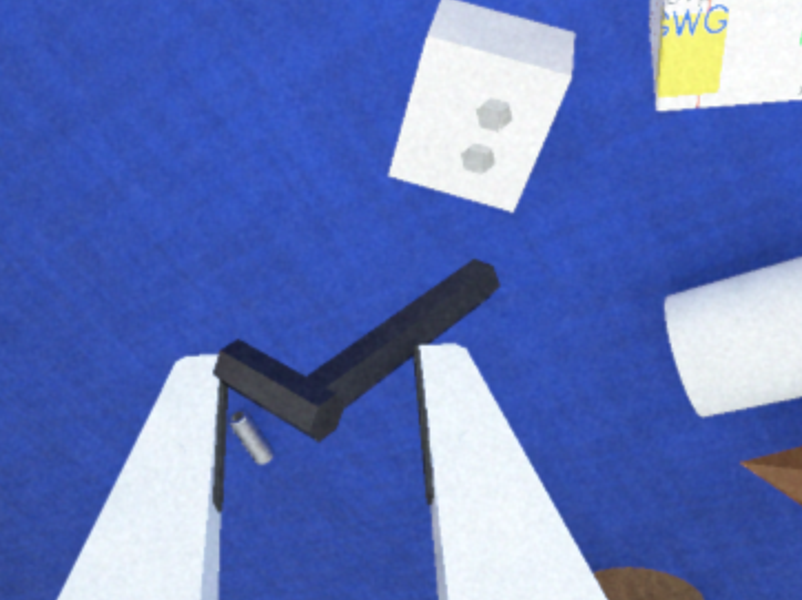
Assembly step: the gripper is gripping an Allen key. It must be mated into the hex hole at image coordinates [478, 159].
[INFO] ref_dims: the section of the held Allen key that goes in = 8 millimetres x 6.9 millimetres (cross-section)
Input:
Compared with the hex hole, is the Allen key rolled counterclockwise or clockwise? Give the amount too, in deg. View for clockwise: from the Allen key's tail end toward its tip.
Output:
Counterclockwise, 14°
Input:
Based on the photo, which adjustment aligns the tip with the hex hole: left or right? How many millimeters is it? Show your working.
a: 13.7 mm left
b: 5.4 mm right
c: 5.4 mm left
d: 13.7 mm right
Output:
Tip at (483, 277), hex hole at (478, 159)
Gap along the axis ≈ 45.2 mm
Pushed straight in, it lands at (505, 151)
Its miss has a component of 25.0 px right
Scale that way ≈ 4.61 px/mm
Offset = 25.0 / 4.61 = 5.4 mm
=> c
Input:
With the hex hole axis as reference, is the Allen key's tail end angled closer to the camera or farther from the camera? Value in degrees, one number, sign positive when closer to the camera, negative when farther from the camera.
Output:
5
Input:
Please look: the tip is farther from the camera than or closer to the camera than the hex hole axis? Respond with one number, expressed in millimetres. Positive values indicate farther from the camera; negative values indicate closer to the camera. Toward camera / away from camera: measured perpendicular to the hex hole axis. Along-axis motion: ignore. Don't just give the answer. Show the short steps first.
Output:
Tip at (483, 277), hex hole at (478, 159)
Gap along the axis ≈ 45.2 mm
Pushed straight in, it lands at (505, 151)
Its miss has a component of 11.7 px closer to the camera
Scale that way ≈ 4.13 px/mm
Offset = 11.7 / 4.13 = 2.8 mm
=> -2.8
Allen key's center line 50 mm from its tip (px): (292, 417)
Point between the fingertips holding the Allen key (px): (320, 355)
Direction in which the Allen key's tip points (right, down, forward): [0.68, -0.48, 0.56]
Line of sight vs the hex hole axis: 30°
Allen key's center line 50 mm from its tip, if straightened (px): (444, 499)
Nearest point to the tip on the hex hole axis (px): (450, 284)
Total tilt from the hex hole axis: 28°
